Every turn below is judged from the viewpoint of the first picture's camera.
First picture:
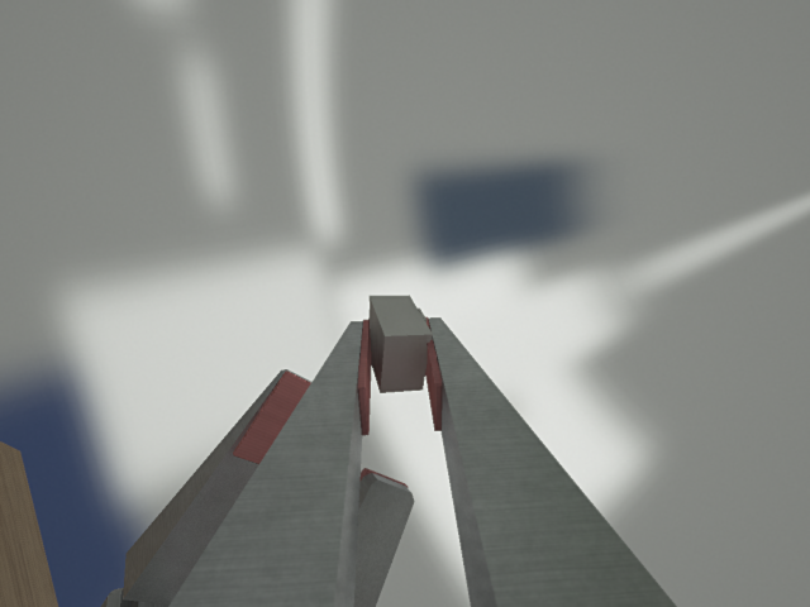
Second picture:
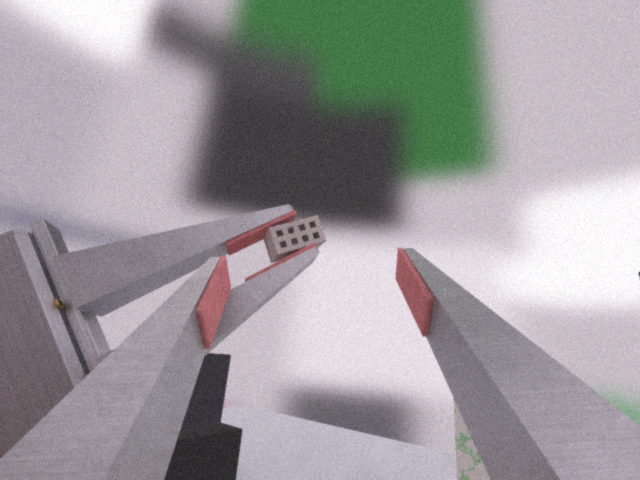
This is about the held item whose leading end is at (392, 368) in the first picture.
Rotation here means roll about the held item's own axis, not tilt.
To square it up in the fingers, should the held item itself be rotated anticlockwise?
No
